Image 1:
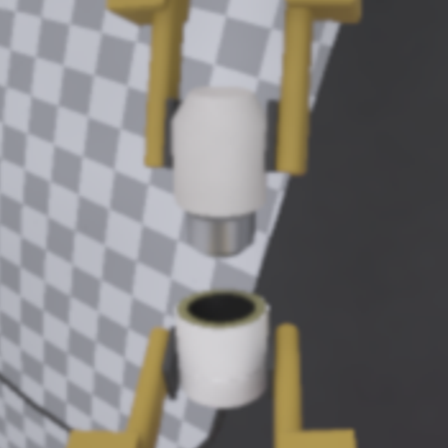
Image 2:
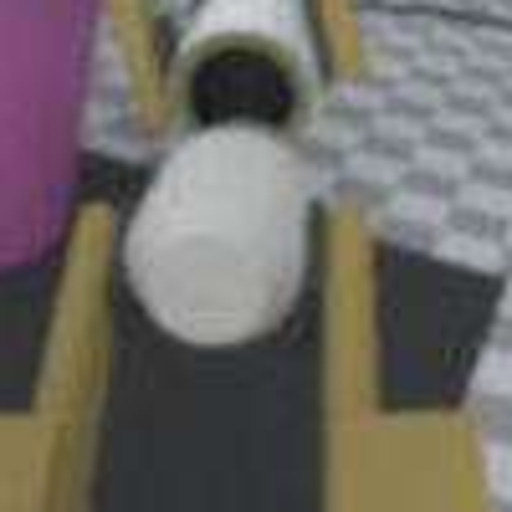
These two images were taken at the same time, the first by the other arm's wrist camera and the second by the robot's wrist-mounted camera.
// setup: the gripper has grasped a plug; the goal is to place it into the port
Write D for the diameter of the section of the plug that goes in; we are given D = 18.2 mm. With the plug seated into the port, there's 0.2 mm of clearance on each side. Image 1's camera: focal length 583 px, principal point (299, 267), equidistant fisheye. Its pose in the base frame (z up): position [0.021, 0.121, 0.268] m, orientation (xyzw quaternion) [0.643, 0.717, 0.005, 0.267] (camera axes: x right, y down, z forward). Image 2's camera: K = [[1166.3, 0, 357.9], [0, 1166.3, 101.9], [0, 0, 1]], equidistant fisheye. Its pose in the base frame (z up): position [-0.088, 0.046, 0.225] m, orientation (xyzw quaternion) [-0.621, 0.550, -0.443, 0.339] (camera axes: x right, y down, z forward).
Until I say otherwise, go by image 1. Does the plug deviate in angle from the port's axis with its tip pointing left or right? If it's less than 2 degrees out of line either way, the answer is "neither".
neither

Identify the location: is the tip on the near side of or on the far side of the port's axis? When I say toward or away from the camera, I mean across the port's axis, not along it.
Far side

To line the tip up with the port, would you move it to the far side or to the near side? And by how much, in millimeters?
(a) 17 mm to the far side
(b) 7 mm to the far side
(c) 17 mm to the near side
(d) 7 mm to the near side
d

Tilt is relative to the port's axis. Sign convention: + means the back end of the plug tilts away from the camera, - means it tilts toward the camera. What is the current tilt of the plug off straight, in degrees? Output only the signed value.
-5

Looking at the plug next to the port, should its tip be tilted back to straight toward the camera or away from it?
Its tip should be tilted back toward the camera.

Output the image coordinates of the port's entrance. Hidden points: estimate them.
(221, 307)

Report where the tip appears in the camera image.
(220, 247)

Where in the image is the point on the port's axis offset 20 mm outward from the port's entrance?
(219, 236)

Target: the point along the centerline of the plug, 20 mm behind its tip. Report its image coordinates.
(220, 176)

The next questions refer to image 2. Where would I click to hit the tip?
(246, 170)

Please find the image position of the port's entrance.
(240, 96)

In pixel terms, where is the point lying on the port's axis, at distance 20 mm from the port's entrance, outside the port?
(228, 147)

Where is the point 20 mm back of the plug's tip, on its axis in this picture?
(228, 221)

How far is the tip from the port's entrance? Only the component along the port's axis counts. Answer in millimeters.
14 mm

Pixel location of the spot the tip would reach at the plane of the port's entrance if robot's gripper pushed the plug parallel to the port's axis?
(254, 132)

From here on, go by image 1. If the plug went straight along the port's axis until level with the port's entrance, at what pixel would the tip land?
(221, 296)
